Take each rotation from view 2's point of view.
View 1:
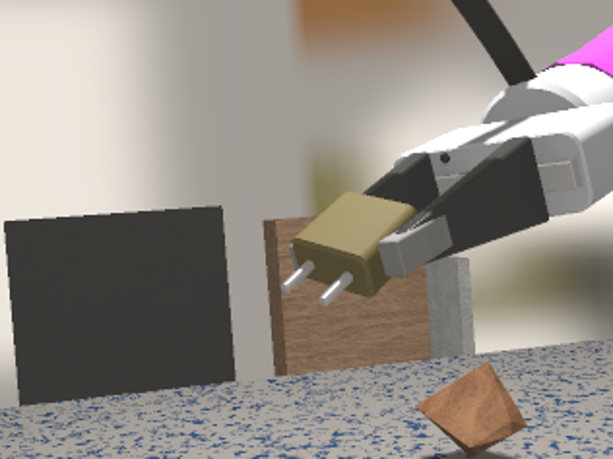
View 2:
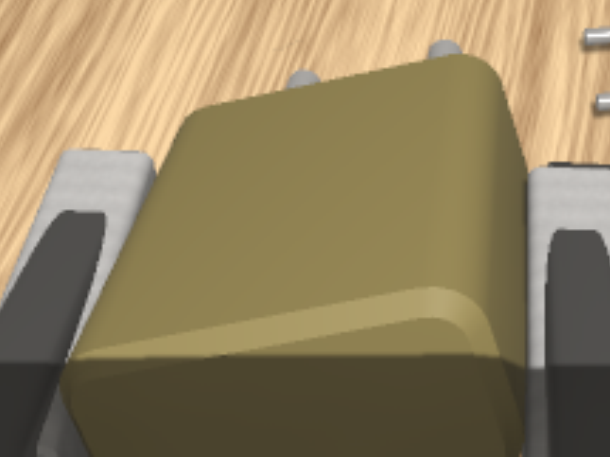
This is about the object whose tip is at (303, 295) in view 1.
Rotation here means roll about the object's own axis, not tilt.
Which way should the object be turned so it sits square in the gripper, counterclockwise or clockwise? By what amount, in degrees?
clockwise, 16.9 degrees
